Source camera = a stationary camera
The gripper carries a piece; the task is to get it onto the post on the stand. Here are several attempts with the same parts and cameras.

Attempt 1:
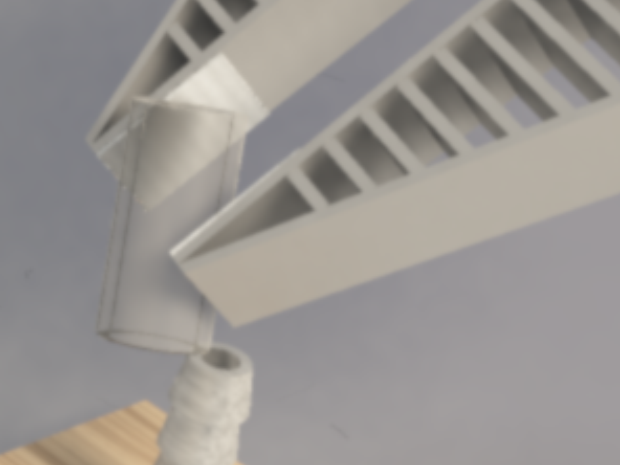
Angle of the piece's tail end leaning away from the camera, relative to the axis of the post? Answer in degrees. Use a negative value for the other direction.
19.9
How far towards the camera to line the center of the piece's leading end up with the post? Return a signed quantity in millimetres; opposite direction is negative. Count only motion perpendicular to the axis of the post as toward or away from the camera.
-5.1
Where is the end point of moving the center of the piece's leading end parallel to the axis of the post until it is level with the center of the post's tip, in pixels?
(147, 359)
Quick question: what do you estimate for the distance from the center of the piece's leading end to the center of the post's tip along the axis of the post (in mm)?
2.6

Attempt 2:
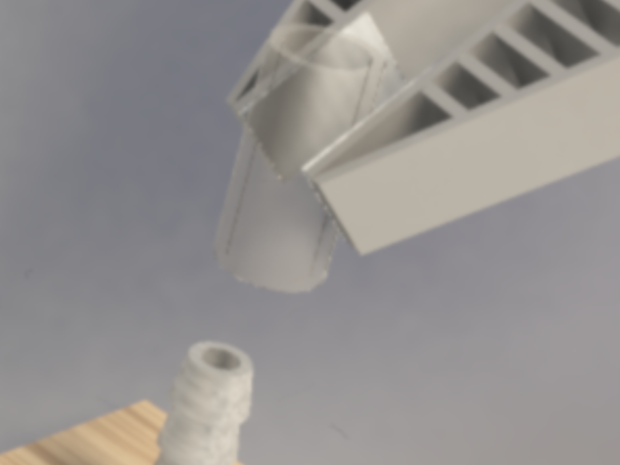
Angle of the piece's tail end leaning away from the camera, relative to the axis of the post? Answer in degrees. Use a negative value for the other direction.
0.0
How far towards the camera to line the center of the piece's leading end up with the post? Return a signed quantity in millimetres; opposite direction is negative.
4.6
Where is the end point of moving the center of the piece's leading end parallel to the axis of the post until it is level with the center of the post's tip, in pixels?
(245, 348)
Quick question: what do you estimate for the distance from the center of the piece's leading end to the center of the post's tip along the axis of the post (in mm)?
12.6

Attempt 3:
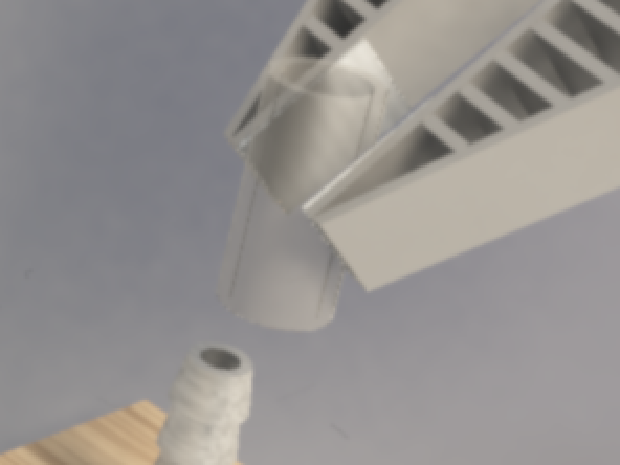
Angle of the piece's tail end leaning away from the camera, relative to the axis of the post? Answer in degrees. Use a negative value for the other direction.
3.5
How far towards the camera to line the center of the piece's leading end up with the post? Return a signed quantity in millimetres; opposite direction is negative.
-5.0
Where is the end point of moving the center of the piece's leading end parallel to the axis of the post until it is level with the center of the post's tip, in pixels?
(250, 387)
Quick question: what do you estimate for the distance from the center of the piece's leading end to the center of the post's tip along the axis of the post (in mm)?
12.1
